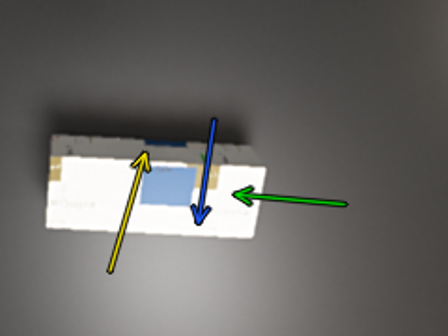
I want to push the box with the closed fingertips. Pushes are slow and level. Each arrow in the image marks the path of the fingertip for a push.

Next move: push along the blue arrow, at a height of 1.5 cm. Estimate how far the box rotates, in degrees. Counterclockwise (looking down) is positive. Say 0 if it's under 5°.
-40
